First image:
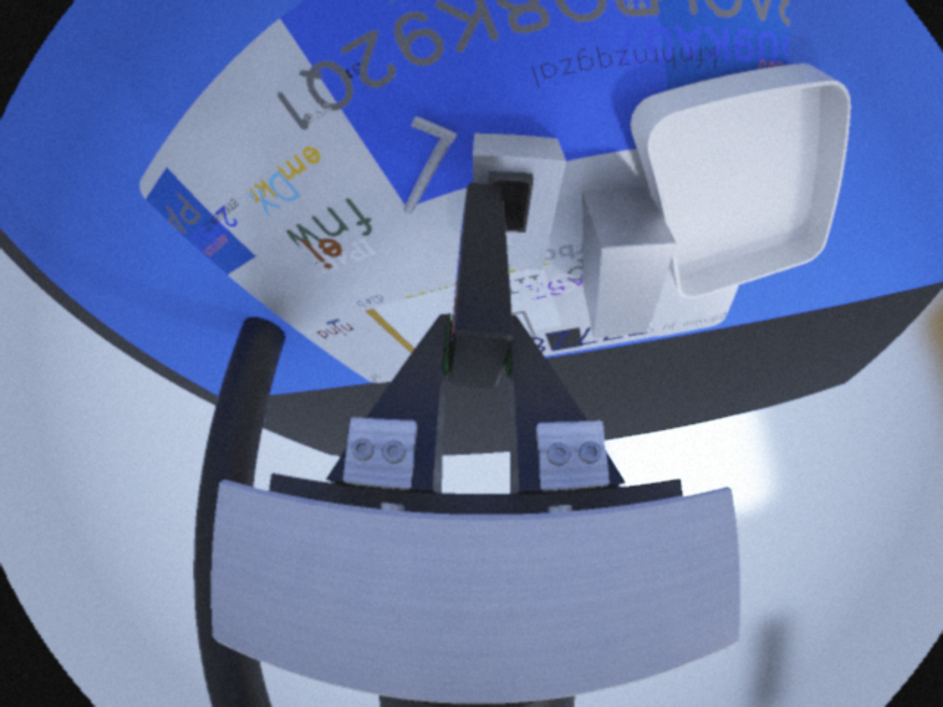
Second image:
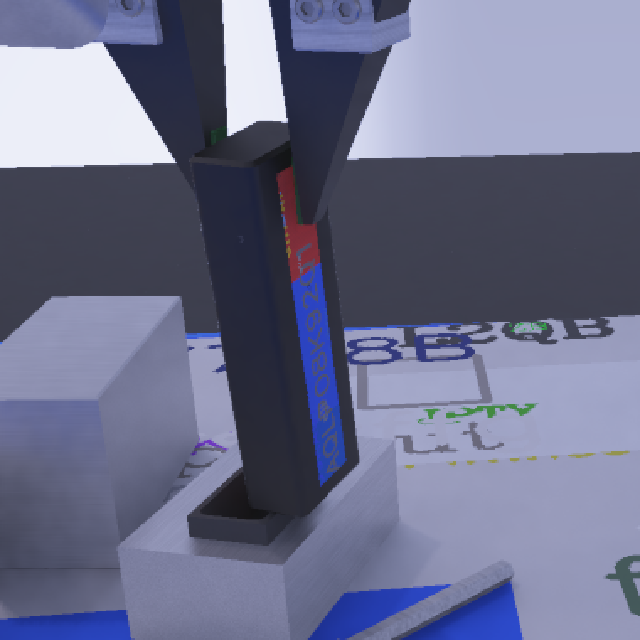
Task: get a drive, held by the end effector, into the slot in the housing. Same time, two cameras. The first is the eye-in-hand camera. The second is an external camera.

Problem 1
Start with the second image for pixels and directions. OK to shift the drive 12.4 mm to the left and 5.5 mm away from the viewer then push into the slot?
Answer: No. Swing the drive's tail end 3 degrees to the right and 5 degrees away from the viewer, pivoting on its tip. Roll it 7 degrees anticlockwise, as seen from its tail end. Then make that move, and push it straight in.
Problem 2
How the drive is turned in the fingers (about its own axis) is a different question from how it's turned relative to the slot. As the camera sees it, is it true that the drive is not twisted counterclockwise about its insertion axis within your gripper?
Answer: Yes
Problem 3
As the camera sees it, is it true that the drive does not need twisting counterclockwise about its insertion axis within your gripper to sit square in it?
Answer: No
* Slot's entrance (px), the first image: (508, 206)
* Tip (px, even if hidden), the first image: (480, 209)
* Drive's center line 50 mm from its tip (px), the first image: (479, 278)
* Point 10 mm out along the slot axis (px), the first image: (509, 218)
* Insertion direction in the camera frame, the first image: [0.00, -0.86, 0.51]
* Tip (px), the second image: (306, 485)
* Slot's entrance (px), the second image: (256, 491)
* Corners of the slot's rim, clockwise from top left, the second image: (196, 513), (250, 463), (312, 470), (262, 520)
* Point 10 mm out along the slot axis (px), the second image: (252, 455)
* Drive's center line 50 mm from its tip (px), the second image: (279, 301)
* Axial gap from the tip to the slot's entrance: 2.7 mm
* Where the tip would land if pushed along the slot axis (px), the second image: (307, 495)
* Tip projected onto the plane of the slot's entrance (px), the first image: (480, 206)
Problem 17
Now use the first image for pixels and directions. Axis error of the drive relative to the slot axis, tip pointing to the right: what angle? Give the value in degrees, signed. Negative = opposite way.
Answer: 0
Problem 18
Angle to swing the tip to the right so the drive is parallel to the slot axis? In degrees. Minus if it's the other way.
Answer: 0
